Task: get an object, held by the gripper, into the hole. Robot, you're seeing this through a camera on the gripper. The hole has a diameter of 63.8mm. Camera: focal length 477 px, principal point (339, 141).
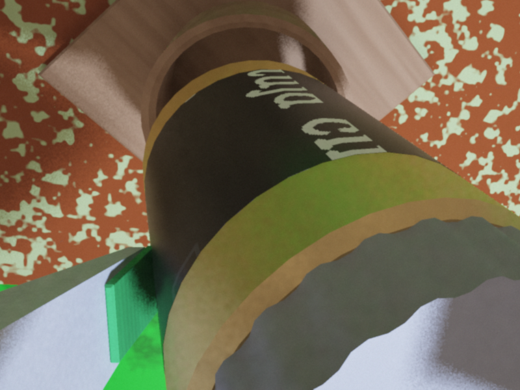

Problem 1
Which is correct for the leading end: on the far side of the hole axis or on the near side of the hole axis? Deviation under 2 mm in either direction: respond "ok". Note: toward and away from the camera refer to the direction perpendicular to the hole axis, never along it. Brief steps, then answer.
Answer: Leading end at (253, 161), hole at (251, 121)
Gap along the axis ≈ 27.3 mm
Pushed straight in, it lands at (252, 129)
Its miss has a component of 8.0 px to the far side
Scale that way ≈ 2.7 px/mm
Offset = 8.0 / 2.7 = 3.0 mm
=> far side
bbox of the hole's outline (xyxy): [155, 28, 341, 201]
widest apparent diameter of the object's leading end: 197 px
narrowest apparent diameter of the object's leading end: 173 px
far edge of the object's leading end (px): (256, 243)
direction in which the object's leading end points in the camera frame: [-0.39, -0.35, 0.85]
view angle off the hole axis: 19 deg
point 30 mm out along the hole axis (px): (253, 155)
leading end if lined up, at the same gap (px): (252, 152)
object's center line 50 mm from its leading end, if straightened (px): (257, 262)
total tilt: 13 deg
